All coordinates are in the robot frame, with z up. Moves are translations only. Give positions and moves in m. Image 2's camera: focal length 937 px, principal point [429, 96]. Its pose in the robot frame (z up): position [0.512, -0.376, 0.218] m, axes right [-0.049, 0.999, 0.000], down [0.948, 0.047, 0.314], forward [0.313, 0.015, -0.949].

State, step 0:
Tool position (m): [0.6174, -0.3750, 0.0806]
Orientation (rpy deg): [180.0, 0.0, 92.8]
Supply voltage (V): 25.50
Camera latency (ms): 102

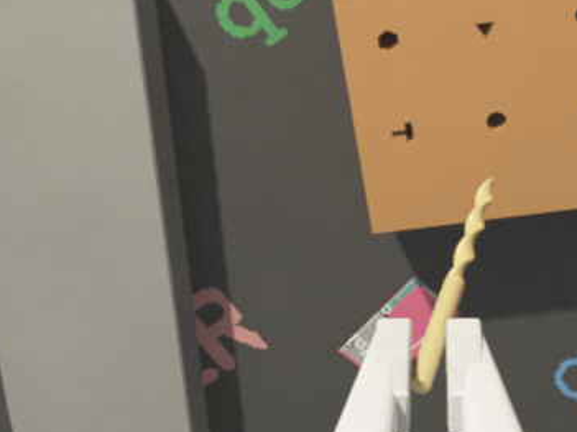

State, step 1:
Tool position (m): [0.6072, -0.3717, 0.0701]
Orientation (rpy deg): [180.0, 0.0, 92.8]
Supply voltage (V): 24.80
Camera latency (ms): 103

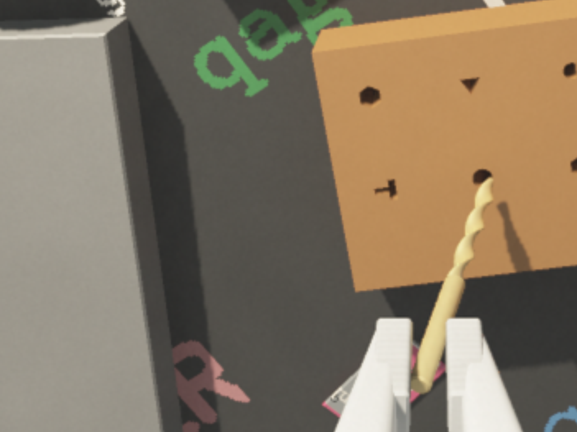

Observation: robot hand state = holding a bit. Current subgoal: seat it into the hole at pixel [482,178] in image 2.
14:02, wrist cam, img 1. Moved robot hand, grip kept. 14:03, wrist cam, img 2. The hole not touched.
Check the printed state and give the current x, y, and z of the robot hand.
[0.6072, -0.3717, 0.0701]
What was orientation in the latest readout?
[180.0, 0.0, 92.8]
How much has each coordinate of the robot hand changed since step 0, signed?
[-0.0102, 0.0033, -0.0105]
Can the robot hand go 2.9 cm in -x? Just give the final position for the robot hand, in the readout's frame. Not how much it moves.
[0.5782, -0.3717, 0.0701]
